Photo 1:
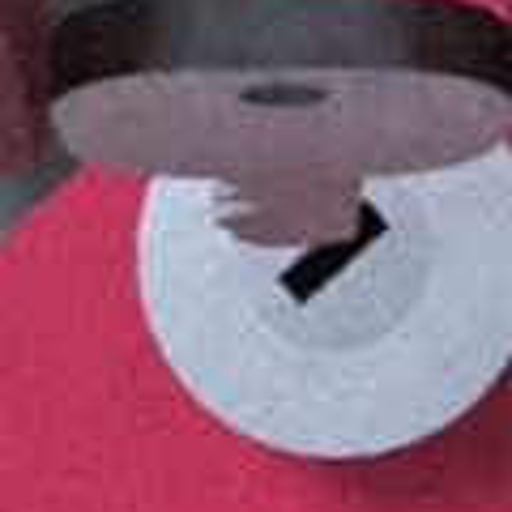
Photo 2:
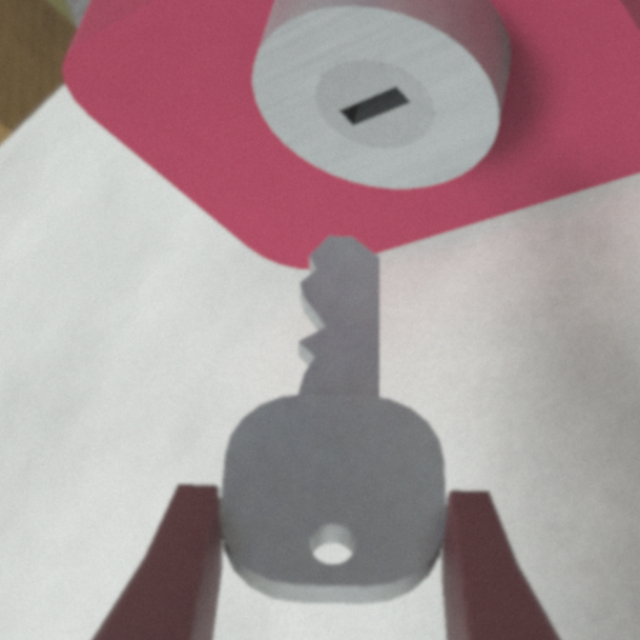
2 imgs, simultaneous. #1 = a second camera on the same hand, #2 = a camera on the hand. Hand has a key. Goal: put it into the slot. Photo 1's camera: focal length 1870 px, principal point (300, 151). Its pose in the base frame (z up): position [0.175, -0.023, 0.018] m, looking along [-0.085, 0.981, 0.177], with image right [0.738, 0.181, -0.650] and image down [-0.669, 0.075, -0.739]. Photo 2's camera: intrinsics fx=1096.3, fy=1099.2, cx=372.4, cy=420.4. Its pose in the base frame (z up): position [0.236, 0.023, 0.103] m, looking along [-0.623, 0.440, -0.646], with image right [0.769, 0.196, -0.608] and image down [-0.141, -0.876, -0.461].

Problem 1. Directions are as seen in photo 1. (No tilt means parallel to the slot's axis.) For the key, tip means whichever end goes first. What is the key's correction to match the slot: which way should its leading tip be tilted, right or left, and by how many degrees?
Right, 11 degrees

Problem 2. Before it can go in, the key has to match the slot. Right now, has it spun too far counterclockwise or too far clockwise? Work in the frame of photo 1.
clockwise

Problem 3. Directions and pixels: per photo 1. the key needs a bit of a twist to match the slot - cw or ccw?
ccw

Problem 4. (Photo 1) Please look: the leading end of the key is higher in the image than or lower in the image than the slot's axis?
higher

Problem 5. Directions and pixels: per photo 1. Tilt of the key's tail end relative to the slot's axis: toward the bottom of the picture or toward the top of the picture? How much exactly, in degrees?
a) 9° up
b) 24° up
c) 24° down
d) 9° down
a

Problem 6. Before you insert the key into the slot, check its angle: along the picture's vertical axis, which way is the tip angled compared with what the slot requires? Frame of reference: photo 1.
Down

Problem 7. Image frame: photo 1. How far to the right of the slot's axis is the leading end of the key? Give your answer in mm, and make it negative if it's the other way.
0.3
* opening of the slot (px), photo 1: (333, 252)
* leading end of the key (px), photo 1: (283, 228)
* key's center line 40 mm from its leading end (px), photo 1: (281, 47)
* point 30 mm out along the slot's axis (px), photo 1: (250, 240)
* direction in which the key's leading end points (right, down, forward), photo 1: [-0.01, 0.23, 0.97]
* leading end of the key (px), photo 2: (340, 244)
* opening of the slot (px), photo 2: (374, 106)
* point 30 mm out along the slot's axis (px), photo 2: (320, 314)
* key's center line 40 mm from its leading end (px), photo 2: (332, 567)
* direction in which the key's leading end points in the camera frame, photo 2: [0.00, -0.82, 0.58]
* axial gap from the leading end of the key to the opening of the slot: 21.3 mm
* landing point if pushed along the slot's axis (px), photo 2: (377, 100)
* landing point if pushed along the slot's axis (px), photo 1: (337, 238)

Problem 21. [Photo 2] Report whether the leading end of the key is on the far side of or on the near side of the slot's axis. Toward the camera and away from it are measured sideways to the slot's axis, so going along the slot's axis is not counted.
near side

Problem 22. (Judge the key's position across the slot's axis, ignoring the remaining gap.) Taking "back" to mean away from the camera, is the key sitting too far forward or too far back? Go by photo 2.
too far forward
